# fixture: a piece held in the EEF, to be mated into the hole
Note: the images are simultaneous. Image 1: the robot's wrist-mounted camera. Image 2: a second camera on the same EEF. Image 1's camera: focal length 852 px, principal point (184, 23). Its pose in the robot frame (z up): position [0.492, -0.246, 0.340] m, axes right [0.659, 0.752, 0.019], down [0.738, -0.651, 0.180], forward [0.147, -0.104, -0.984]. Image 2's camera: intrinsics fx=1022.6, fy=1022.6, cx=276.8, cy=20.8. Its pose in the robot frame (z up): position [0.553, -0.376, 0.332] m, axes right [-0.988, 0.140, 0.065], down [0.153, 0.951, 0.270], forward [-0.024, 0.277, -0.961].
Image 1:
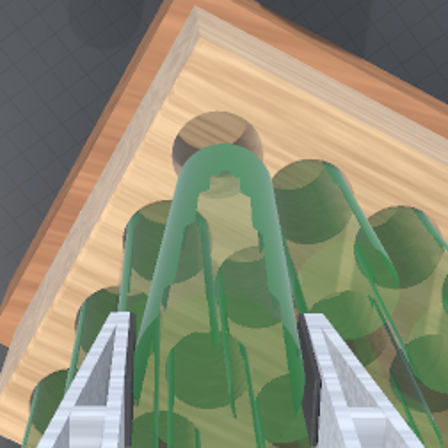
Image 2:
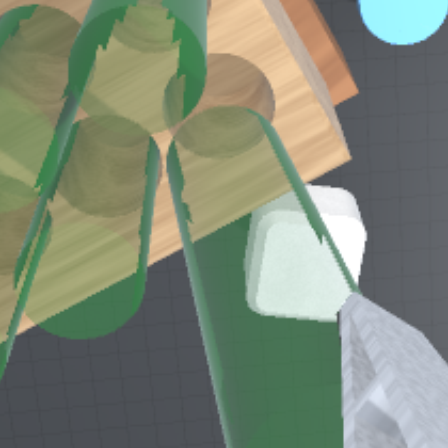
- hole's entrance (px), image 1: (217, 155)
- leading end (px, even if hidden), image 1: (224, 189)
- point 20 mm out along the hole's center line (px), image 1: (222, 179)
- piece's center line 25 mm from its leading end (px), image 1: (223, 219)
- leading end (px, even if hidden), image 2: (224, 159)
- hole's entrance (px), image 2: (218, 106)
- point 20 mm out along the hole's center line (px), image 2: (219, 138)
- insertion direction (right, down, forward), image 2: [-0.06, -0.27, 0.96]
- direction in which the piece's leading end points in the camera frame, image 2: [-0.19, -0.26, 0.95]
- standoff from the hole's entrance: 30 mm
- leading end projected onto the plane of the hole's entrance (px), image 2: (222, 108)
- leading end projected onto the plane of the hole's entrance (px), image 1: (217, 151)
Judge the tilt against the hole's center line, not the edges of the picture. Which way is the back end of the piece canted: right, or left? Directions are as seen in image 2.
It's canted right.
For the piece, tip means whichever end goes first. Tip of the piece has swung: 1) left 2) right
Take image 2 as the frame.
1
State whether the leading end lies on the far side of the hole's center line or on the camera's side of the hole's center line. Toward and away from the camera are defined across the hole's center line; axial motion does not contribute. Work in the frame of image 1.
camera's side
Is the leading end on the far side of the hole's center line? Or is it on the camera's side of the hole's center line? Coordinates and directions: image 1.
camera's side
